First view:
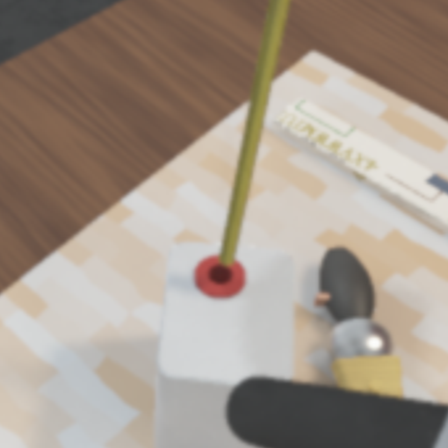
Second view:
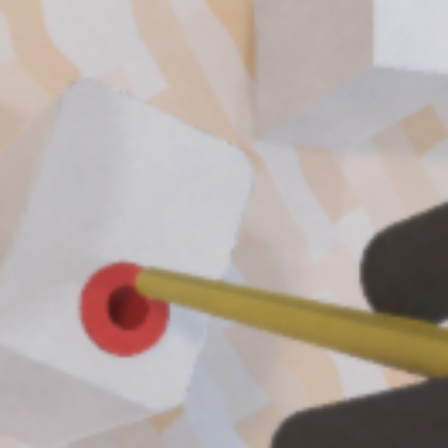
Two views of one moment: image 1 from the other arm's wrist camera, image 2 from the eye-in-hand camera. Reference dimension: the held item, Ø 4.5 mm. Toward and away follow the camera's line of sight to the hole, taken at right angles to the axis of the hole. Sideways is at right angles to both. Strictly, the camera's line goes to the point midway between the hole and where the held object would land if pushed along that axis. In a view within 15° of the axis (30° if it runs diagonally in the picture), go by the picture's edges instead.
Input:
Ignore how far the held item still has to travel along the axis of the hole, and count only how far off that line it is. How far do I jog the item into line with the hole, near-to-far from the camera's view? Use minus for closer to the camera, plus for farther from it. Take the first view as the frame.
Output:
+1.6 mm
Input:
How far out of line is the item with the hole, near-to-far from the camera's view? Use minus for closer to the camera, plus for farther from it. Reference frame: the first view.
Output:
-1.6 mm
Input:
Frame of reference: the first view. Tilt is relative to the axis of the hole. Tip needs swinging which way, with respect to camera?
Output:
Away from the camera.
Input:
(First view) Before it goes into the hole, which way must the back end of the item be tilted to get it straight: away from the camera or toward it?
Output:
The back end must be tilted 20.9° toward the camera.
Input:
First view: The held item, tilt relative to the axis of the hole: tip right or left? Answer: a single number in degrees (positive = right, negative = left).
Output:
-3.1
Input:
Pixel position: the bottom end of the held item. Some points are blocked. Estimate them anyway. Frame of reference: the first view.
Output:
(226,260)
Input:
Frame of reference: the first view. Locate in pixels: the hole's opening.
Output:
(220,274)
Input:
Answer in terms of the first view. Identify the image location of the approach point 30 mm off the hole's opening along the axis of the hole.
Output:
(229,203)
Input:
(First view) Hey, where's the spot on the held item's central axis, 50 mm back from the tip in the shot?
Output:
(262,83)
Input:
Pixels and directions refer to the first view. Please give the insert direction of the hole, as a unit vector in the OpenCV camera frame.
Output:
[0.07, 0.57, 0.82]
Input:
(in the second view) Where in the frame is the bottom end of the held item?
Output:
(150,281)
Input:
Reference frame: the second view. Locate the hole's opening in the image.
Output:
(127,307)
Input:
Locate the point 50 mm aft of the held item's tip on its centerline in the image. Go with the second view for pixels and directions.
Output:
(263,309)
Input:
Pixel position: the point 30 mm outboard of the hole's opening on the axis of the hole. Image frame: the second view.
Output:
(225,257)
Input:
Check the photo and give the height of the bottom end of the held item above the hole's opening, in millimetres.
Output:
8.7 mm
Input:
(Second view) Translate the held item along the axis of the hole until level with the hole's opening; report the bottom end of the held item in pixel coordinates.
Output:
(125,295)
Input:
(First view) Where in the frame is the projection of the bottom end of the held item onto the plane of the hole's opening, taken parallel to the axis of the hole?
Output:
(223,279)
